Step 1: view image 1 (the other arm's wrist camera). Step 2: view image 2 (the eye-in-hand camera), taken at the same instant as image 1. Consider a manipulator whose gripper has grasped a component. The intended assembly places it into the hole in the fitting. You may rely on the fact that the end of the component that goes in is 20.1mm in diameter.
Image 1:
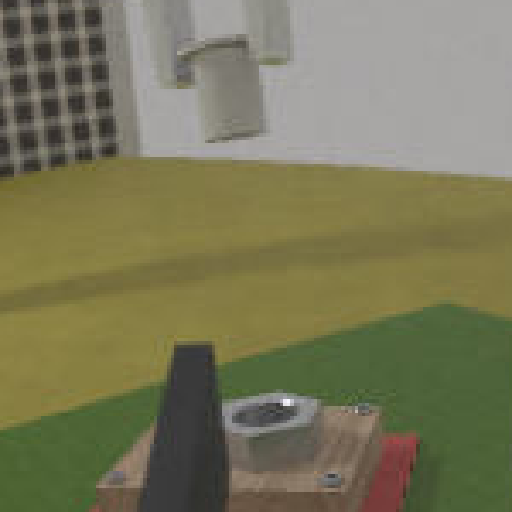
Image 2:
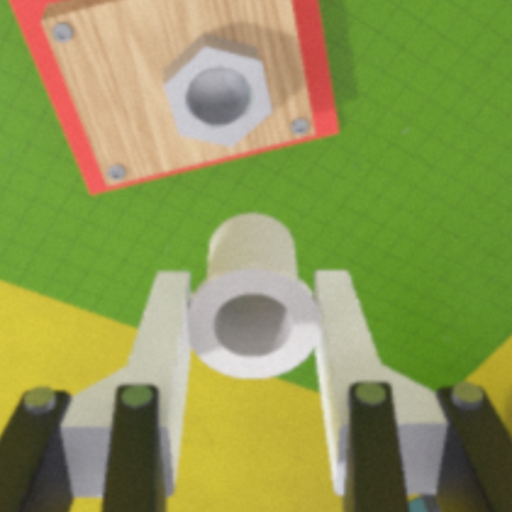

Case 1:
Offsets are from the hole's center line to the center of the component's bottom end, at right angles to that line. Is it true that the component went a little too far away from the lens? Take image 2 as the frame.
No
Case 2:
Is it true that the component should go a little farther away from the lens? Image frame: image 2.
Yes
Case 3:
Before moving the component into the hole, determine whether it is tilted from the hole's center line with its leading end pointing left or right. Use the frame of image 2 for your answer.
Right
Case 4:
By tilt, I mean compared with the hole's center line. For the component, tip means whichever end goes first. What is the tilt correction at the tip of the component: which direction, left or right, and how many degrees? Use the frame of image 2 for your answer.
Left, 6°
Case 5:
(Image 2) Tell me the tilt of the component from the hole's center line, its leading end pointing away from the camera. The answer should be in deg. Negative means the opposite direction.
7
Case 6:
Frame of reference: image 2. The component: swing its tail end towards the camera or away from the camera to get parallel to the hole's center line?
Away
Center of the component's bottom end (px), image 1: (236, 136)
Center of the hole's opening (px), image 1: (264, 412)
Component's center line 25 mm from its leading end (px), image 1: (224, 57)
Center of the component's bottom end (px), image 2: (252, 250)
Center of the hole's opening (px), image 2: (219, 99)
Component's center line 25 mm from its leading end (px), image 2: (252, 314)
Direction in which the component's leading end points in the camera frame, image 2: [-0.01, -0.47, 0.88]
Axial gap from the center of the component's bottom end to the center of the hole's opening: 89 mm
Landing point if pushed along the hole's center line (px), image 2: (218, 92)
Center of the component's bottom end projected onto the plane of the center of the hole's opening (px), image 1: (268, 409)
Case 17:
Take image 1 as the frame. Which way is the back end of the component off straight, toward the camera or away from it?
Away from the camera, by 9°.
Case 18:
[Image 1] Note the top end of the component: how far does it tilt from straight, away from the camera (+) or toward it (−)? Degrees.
9°
